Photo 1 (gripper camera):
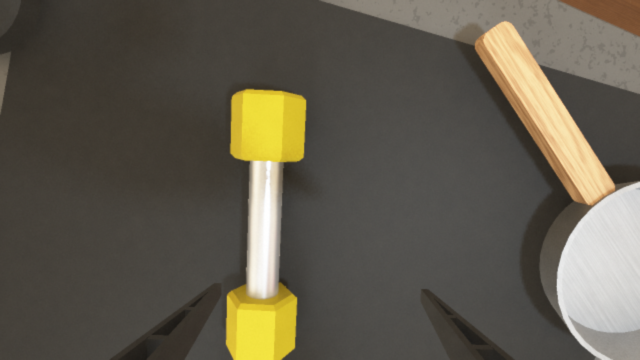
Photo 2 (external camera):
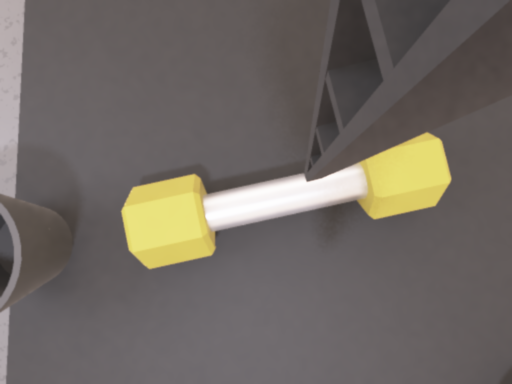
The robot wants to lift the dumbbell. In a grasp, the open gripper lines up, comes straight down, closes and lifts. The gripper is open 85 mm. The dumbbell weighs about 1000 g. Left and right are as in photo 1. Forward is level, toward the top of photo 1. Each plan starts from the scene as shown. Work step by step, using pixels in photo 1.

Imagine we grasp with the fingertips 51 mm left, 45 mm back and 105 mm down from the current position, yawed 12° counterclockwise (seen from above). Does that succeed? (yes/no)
Open fingertips: (196, 300) and (309, 279)
Their height above the table: 29 mm
Way in: clear.
The fingers overlap it by 14 mm from their tips.
They meet a corner or a slope.
That's too steep for friction to hold.
Answer: no

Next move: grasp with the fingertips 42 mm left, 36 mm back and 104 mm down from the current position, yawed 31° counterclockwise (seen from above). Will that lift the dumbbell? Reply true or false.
Open fingertips: (215, 305) and (316, 251)
Their height above the table: 29 mm
Way in: clear.
The fingers overlap it by 9 mm from their tips.
They meet a corner or a slope.
That's too steep for friction to hold.
Answer: false
